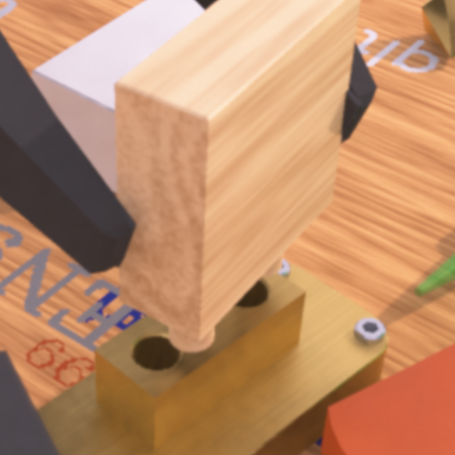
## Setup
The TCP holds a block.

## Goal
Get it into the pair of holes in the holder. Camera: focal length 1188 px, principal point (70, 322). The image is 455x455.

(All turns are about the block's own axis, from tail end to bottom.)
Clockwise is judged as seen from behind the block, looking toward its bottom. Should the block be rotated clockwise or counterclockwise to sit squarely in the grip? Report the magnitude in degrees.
clockwise, 18°
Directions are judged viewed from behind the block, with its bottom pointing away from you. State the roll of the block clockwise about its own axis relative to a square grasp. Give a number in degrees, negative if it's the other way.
-18
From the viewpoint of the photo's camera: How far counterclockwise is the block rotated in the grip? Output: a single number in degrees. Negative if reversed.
18
